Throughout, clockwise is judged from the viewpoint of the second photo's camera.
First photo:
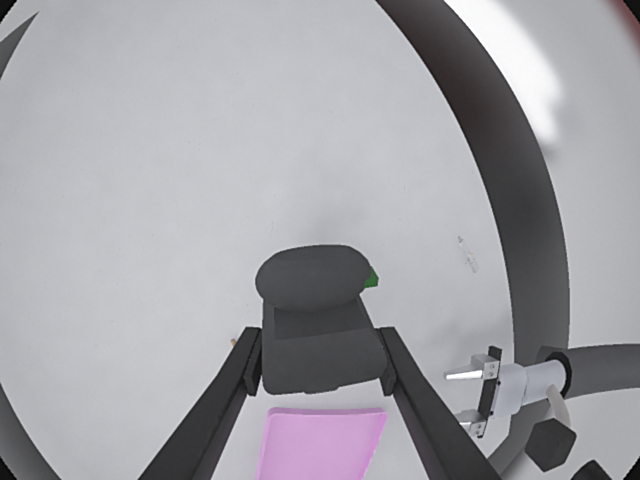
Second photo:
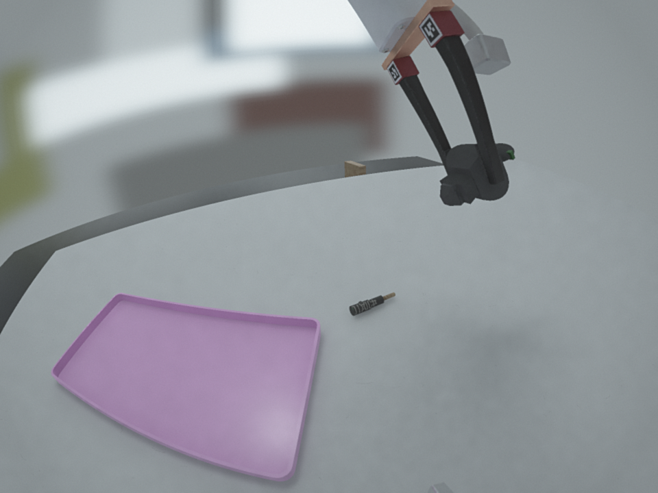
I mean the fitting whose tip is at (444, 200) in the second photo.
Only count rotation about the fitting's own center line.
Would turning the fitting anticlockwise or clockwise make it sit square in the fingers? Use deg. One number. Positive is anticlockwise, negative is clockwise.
9
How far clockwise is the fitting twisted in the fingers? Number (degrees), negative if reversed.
9
